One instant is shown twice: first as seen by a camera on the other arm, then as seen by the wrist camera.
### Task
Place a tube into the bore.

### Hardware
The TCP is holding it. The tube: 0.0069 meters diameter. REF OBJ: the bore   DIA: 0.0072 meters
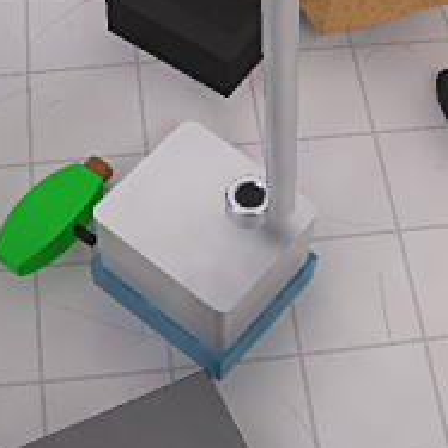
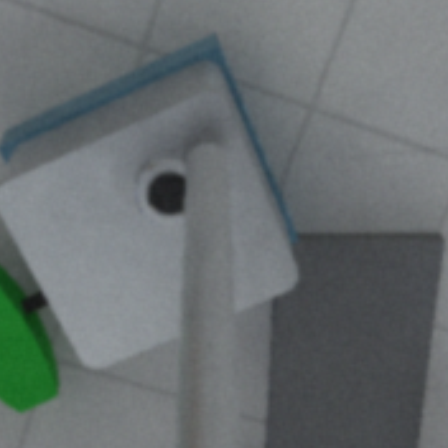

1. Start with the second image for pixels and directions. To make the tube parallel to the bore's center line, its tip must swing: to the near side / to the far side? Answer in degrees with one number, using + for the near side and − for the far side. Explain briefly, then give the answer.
Tip at [207, 163]
50 mm back along its center line: [207, 303]
If it were straight, that would be at [218, 275]
The difference has a component of 28.0 px to the far side
At about 7.35 px/mm, that's 28.0 / 7.35 = 3.8 mm
Its back end leans asin(3.8 / 50) = 4° that way, so its tip points to the near side
=> -4
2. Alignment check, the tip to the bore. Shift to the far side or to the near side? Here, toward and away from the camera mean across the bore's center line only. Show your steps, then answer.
The second image: tip at [207, 163], bore at [169, 194]
The first image: tip at [281, 205], bore at [249, 194]
Let g be the gap along the axis, d the offset away from the second image's camera, and s the offset to the right in the second image
s ≈ 6.4 mm
In the second image it looks -5.0 mm out along the axis: 0.3 g + 0.95 d - 0.05 s = -5.0
In the first image it looks -1.8 mm out along the axis: 0.52 g - 0.48 d - 0.7 s = -1.8
Solving: g = 0.5 mm, d = -5.1 mm
=> far side
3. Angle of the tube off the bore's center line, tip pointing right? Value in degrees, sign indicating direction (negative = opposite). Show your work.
Tip at [207, 163]
50 mm back along its center line: [207, 303]
If it were straight, that would be at [218, 275]
The difference has a component of 11.3 px left
At about 7.86 px/mm, that's 11.3 / 7.86 = 1.4 mm
Its back end leans asin(1.4 / 50) = 2° that way, so its tip points right
=> 2
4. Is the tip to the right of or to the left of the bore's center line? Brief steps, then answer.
Tip at [207, 163], bore at [169, 194]
Gap along the axis ≈ 0.4 mm
Pushed straight in, it lands at [207, 162]
Its miss has a component of 38.9 px right
Scale that way ≈ 6.07 px/mm
Offset = 38.9 / 6.07 = 6.4 mm
=> right
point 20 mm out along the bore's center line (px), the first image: [254, 148]
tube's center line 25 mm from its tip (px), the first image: [281, 148]
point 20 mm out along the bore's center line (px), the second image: [169, 235]
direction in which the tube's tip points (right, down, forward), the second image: [0.00, -0.59, 0.81]
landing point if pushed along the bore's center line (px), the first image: [281, 206]
